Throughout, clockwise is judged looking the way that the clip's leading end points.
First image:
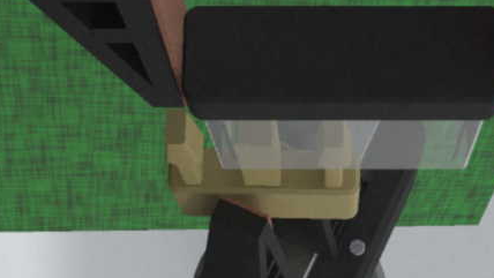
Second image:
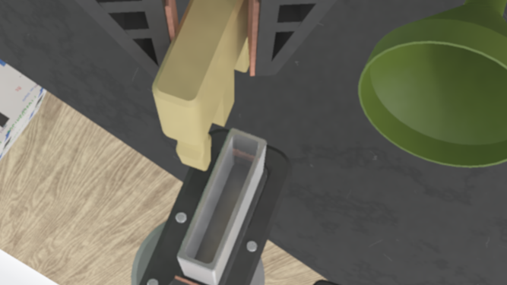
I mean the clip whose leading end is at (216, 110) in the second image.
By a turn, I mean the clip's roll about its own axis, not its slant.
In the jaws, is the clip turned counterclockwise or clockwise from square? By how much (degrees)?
23.6° clockwise

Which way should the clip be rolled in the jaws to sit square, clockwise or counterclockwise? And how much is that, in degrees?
23.6° counterclockwise
